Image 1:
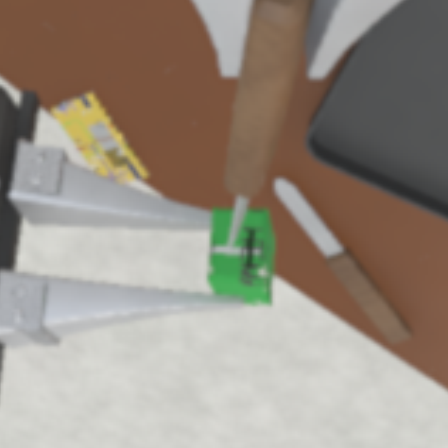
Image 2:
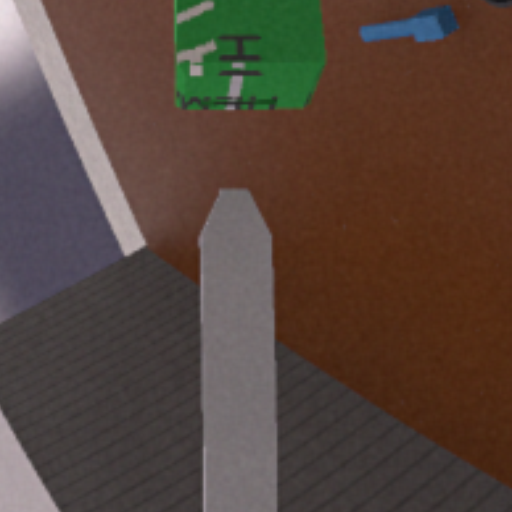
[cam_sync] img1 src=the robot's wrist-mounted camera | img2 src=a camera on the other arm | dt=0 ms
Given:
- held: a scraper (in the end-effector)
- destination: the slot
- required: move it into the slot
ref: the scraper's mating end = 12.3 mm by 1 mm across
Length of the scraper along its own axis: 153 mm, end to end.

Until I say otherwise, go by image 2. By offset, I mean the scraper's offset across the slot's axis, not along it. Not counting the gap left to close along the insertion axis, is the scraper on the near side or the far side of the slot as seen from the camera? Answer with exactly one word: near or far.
near

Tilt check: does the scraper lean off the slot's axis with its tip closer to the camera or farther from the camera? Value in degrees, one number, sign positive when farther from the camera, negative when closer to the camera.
-8.8

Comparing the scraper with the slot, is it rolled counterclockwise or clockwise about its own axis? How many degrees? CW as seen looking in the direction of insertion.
clockwise, 17.2°

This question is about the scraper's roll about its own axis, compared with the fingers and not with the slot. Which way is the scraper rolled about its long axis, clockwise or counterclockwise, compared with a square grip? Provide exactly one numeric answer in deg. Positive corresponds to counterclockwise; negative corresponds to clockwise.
-20.9

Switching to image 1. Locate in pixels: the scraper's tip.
(234, 238)

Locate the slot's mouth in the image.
(250, 247)

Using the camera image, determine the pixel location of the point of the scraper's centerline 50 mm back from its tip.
(245, 186)

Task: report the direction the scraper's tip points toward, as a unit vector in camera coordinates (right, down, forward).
[-0.02, 0.47, 0.88]

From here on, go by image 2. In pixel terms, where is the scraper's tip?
(234, 189)

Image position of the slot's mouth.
(238, 102)

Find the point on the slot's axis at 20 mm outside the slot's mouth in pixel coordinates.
(242, 209)

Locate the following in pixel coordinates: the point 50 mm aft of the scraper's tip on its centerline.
(240, 482)

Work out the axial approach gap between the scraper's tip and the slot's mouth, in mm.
17 mm

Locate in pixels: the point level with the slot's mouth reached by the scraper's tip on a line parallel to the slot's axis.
(231, 95)

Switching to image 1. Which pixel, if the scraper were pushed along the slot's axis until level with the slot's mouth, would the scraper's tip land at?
(240, 252)

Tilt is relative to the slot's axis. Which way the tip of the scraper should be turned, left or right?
It should be turned to the right.

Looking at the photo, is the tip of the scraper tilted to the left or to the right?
To the left.

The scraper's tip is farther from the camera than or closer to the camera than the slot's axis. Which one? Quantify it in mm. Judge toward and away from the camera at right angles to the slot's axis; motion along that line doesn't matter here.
0 mm

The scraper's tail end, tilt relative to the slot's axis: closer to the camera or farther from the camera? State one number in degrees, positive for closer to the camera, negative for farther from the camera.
2.8
